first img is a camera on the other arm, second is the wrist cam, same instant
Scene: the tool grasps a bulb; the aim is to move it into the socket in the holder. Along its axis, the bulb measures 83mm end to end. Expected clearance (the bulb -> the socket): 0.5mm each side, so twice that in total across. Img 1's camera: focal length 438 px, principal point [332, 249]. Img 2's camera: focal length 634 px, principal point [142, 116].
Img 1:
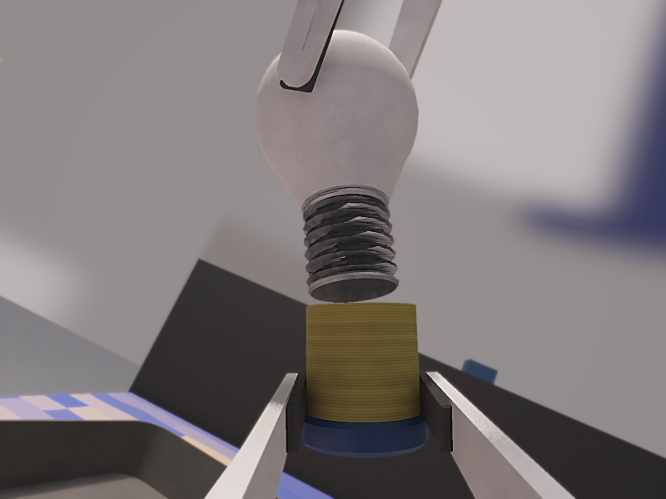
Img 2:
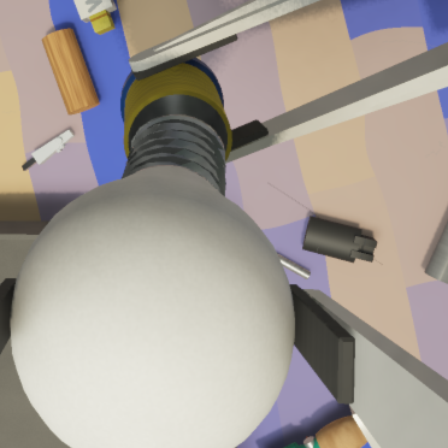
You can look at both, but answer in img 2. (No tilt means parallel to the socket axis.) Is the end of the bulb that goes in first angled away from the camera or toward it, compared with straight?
toward

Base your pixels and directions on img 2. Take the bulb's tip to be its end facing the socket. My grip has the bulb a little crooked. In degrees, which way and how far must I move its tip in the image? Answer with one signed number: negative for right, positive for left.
9°

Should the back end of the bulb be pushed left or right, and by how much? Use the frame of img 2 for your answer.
Right, 9°

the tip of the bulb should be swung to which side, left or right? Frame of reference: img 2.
left

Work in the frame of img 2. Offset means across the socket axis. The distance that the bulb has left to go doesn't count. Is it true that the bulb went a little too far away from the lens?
Yes

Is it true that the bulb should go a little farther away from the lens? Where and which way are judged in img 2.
No
